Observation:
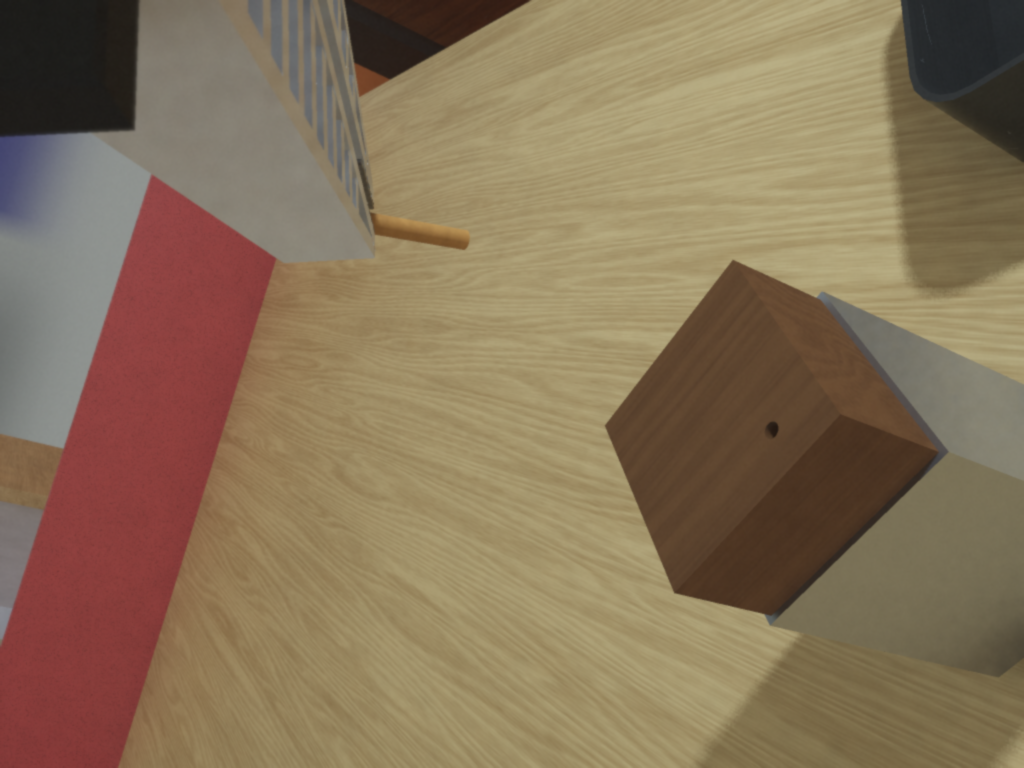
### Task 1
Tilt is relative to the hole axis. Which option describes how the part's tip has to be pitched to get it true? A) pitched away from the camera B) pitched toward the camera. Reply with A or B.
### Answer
B

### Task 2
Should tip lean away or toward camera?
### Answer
toward

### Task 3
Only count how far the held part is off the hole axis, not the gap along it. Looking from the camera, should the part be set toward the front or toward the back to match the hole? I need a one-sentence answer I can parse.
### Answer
It should be set toward the front.

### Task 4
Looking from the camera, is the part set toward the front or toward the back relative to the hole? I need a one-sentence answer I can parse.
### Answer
It is set toward the back.

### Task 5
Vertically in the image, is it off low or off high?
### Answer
High

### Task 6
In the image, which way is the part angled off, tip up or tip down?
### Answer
Tip up

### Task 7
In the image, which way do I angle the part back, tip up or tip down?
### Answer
Tip down
